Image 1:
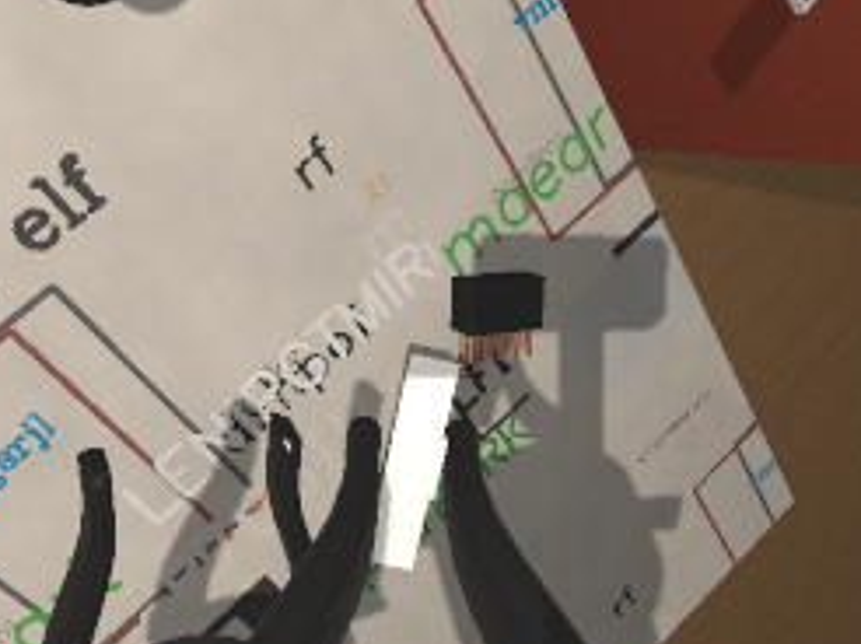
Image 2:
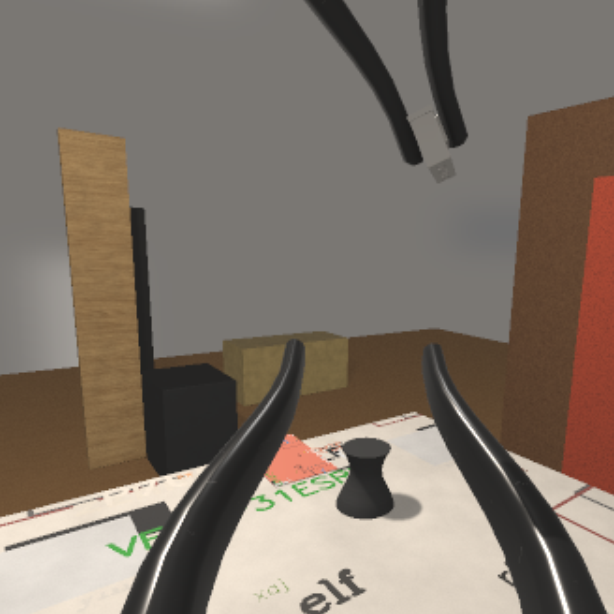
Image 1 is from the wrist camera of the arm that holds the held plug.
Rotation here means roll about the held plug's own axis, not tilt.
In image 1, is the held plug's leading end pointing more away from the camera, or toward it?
Away
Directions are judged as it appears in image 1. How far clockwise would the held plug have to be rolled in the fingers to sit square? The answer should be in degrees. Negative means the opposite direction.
-10.3
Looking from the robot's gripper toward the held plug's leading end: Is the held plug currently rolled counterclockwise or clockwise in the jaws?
Clockwise
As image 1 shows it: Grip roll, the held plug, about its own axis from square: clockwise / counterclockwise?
Clockwise
